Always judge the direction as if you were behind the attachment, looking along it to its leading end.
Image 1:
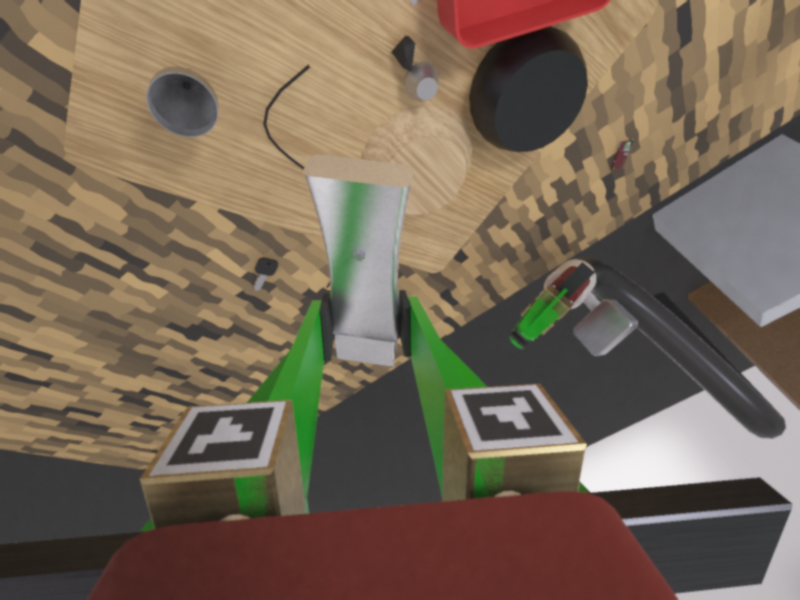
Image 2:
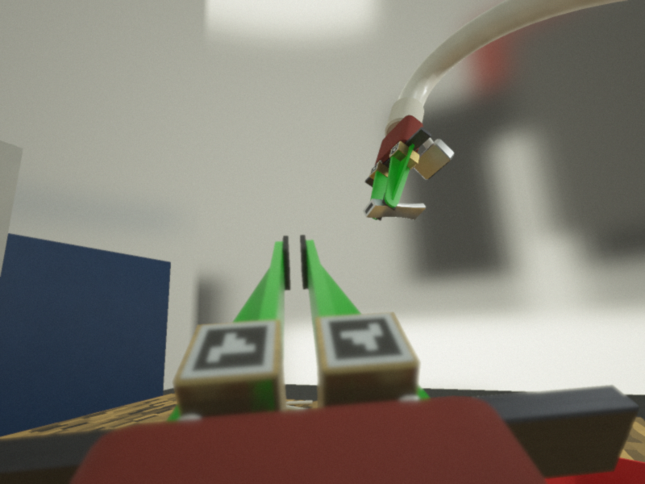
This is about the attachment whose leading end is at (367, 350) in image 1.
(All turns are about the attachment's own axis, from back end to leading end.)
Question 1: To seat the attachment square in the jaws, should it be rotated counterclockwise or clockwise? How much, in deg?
Counterclockwise, 13°

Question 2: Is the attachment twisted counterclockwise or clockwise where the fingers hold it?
Clockwise

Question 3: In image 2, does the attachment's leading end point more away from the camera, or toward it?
Toward
